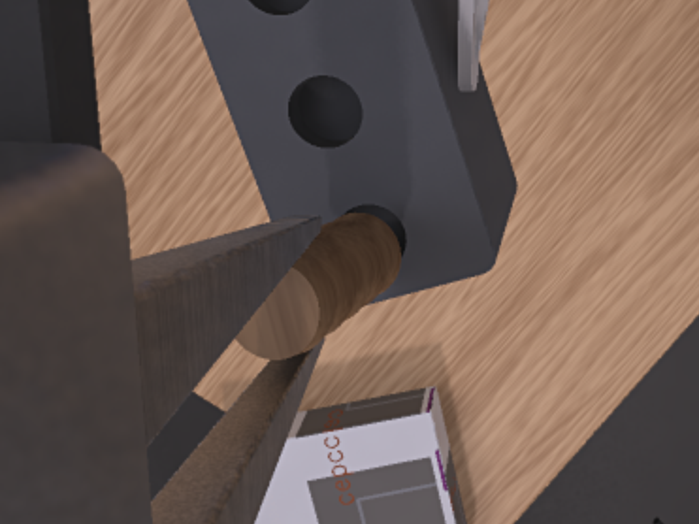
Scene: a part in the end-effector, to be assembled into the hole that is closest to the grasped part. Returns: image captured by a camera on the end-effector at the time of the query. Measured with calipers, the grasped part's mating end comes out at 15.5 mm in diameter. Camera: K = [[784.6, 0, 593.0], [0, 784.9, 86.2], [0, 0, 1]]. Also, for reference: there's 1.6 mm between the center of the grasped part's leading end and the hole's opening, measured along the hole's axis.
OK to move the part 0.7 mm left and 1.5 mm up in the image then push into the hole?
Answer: No. Tilt the part's rear end 8° right and 8° down in the image, pivoting on its tip. Then make that move, and slide it straight in.
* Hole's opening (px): (370, 238)
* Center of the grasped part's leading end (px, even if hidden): (371, 247)
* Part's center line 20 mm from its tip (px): (331, 273)
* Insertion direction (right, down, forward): [0.00, -0.19, 0.98]
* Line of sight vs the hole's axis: 27°
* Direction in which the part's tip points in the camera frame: [0.13, -0.05, 0.99]
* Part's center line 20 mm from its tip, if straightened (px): (344, 286)
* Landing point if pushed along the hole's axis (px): (373, 245)
